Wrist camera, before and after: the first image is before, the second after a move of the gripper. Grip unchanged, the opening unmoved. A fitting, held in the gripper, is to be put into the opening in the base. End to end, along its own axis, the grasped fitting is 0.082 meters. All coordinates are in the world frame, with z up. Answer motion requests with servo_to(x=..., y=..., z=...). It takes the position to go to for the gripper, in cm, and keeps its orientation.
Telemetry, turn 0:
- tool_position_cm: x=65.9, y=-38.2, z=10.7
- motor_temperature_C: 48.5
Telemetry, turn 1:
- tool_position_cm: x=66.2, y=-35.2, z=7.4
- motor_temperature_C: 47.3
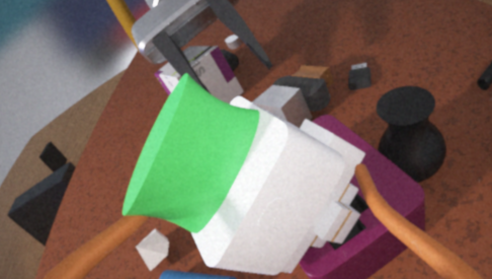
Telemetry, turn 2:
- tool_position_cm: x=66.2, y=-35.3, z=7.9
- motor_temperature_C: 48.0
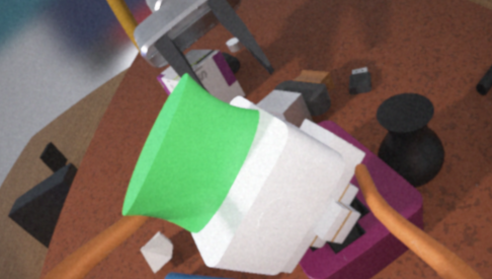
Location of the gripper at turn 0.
x=65.9, y=-38.2, z=10.7
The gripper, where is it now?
x=66.2, y=-35.3, z=7.9
